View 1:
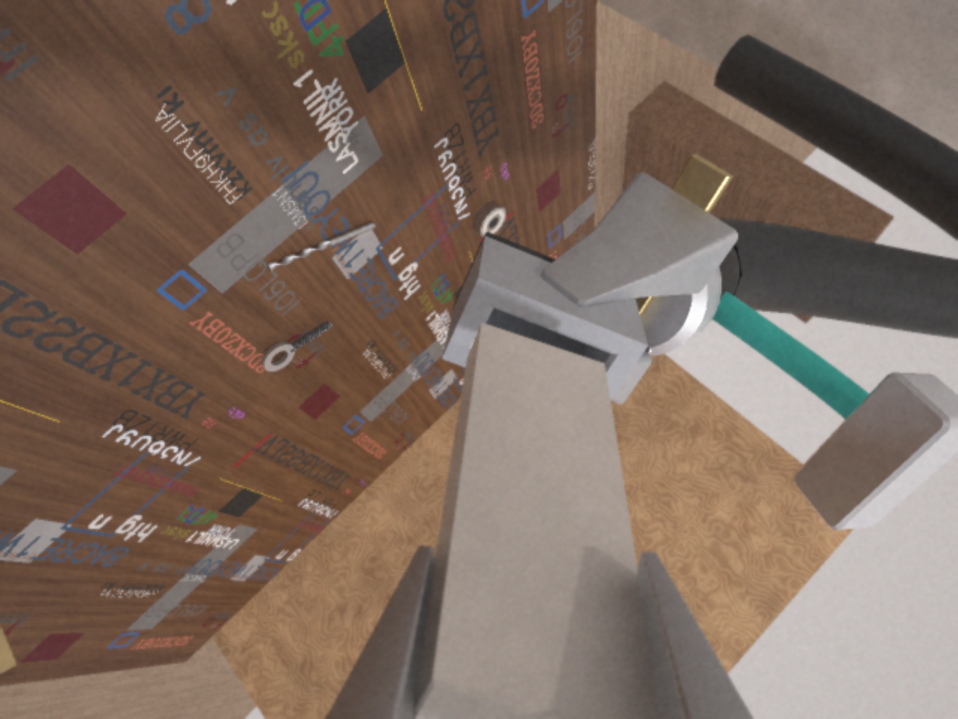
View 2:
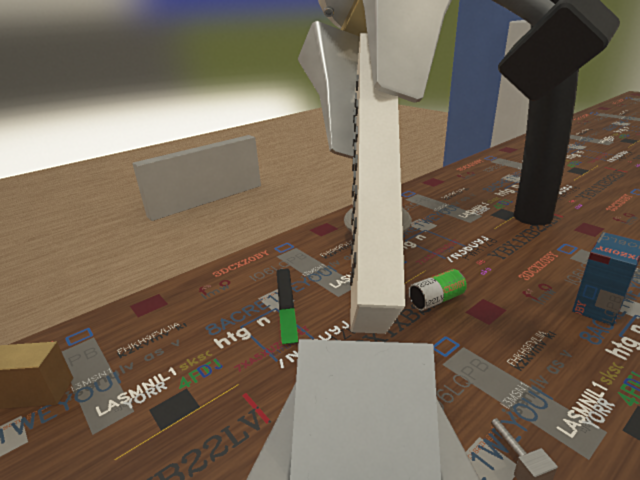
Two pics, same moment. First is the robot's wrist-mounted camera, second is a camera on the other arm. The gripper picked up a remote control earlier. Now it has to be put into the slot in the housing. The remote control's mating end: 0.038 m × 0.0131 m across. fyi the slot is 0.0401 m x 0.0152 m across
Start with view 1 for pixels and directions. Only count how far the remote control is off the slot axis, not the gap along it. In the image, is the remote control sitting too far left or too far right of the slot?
Left
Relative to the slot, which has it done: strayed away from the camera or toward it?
toward
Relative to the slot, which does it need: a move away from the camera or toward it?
away
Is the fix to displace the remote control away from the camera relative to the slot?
Yes
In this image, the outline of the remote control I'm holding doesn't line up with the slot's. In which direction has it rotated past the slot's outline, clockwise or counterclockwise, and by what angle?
Counterclockwise, 3°.
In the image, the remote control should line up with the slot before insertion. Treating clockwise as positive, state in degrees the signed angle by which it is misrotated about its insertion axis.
-3°
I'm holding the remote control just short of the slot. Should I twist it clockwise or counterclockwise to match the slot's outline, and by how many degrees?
Clockwise, 3 degrees.
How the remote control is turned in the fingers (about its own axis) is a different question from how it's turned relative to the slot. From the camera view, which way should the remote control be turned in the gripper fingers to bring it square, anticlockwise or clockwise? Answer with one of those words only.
anticlockwise
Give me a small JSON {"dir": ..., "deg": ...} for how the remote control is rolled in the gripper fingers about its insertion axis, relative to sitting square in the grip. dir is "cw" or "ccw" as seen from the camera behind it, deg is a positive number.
{"dir": "cw", "deg": 21}
